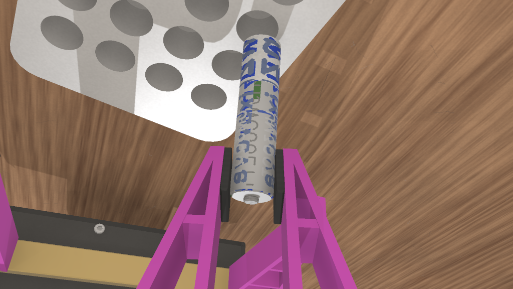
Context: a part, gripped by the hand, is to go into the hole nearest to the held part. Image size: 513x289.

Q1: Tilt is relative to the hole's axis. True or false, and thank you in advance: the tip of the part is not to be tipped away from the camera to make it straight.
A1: False

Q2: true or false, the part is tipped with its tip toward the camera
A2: true

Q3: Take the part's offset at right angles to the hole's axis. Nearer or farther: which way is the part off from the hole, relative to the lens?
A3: Farther

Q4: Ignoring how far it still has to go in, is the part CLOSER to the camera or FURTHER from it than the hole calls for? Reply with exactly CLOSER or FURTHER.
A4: FURTHER

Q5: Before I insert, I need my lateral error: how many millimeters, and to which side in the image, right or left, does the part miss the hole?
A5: 1.6 mm, right

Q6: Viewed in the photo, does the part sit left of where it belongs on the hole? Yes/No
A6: No

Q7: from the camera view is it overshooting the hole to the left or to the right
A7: to the right
